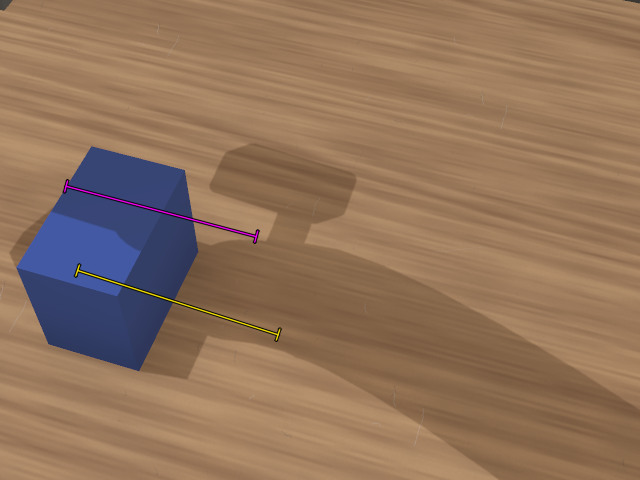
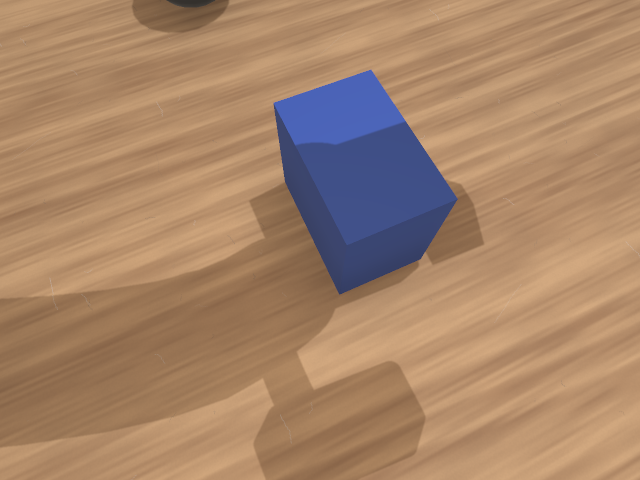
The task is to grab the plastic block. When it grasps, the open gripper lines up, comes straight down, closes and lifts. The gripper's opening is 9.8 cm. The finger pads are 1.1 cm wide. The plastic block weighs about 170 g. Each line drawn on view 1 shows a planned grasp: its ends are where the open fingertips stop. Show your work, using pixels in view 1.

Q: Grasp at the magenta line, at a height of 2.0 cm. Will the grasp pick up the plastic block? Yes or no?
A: Open fingertips: (66, 186) and (256, 236)
Way in: clear.
The fingers overlap it by 4.1 cm from their tips.
Width at the pads: 4.4 cm
Once gripped, the pads press on it head-on.
Weight: about 170 g
Center of mass: (115, 258), 3.5 cm horizontally from the middle of where it's gripped
The pads can hold that.
Answer: Yes
